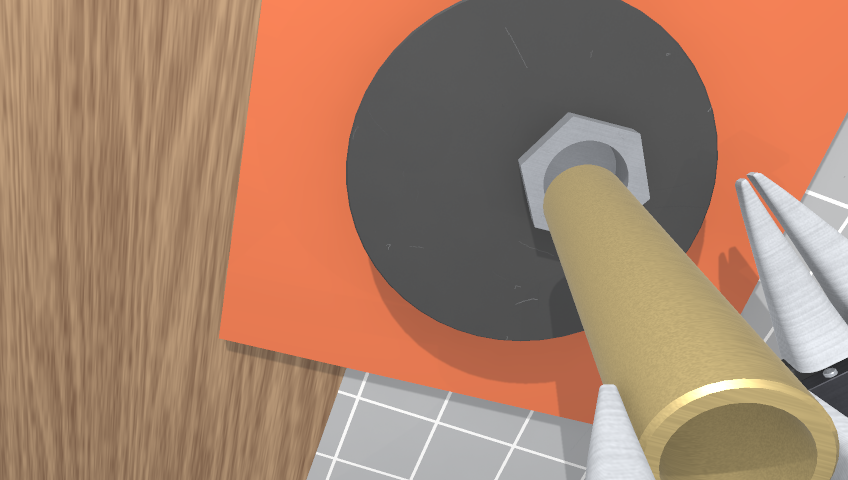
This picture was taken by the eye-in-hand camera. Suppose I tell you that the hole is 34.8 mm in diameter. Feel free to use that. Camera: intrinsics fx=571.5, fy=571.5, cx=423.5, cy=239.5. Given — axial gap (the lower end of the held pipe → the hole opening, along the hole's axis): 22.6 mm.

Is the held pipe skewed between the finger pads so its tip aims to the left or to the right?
right
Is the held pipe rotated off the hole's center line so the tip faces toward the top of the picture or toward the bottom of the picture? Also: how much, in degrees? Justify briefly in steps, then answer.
Tip at (584, 204)
50 mm back along its center line: (613, 254)
If it were straight, that would be at (621, 257)
The difference has a component of 2.5 px toward the top of the picture
At about 3.1 px/mm, that's 2.5 / 3.1 = 0.8 mm
Its back end leans asin(0.8 / 50) = 1° that way, so its tip points toward the bottom of the picture
Answer: 1° down
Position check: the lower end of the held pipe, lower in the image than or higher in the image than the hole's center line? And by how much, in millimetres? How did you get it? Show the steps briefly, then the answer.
Tip at (584, 204), hole at (585, 182)
Gap along the axis ≈ 22.6 mm
Pushed straight in, it lands at (572, 187)
Its miss has a component of 5.0 px toward the bottom of the picture
Scale that way ≈ 2.33 px/mm
Offset = 5.0 / 2.33 = 2.1 mm
Answer: 2.1 mm lower
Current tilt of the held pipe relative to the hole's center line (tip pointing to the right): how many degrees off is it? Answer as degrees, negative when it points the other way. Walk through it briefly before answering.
Tip at (584, 204)
50 mm back along its center line: (613, 254)
If it were straight, that would be at (621, 257)
The difference has a component of 7.8 px to the left
At about 3.39 px/mm, that's 7.8 / 3.39 = 2.3 mm
Its back end leans asin(2.3 / 50) = 3° that way, so its tip points to the right
Answer: 3
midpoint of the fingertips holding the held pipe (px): (697, 405)
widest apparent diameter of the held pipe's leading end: 84 px
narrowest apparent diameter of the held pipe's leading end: 76 px
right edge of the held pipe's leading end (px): (625, 205)
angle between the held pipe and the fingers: 4°
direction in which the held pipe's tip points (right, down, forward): [0.08, -0.36, 0.93]
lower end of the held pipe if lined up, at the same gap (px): (599, 199)
